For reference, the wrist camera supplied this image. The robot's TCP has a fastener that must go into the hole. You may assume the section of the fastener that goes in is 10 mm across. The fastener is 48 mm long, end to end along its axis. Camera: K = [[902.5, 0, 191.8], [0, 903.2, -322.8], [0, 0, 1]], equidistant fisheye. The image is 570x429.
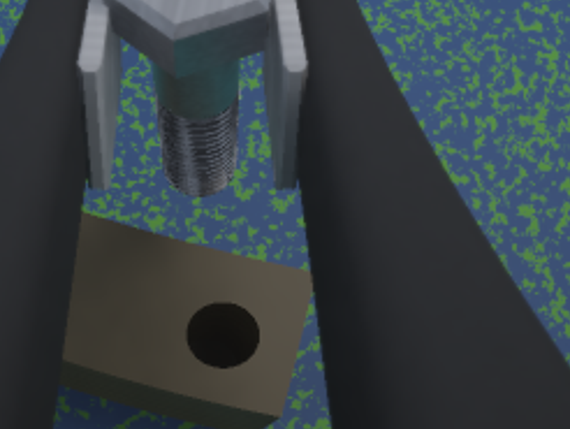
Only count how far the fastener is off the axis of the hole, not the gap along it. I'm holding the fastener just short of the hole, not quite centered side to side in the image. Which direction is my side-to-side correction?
Rightward.
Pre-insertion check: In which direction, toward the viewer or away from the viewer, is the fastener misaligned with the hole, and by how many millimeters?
Away from the viewer, 18.8 mm
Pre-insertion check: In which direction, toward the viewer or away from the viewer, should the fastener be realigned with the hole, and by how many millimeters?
Toward the viewer, 18.8 mm
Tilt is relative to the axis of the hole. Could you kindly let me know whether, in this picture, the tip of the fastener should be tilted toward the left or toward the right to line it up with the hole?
The tip should be tilted toward the left.
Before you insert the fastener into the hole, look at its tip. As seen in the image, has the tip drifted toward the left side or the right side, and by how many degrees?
The right side, 6 degrees
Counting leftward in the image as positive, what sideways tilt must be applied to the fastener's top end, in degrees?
-6°
